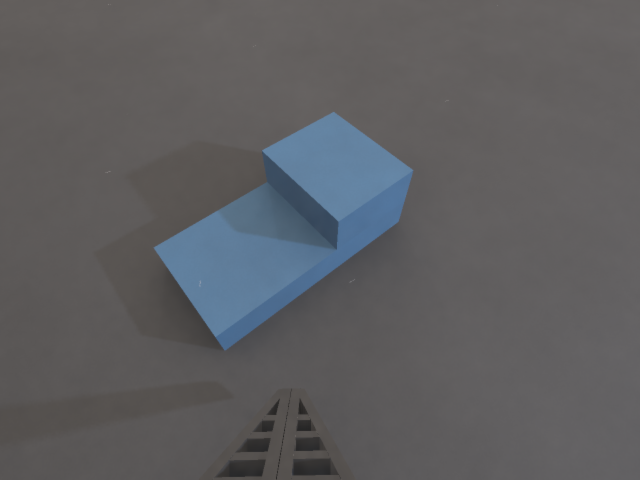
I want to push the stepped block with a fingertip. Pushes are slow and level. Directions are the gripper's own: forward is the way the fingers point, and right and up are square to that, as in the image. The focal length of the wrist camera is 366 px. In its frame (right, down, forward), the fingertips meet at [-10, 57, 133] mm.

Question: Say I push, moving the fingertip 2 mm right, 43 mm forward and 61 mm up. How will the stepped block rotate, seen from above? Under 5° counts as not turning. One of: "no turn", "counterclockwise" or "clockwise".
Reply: clockwise

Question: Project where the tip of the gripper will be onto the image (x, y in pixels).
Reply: [299, 230]

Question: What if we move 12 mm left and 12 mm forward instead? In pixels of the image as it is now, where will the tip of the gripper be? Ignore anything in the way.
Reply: [262, 383]

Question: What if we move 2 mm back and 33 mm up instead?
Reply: [289, 306]
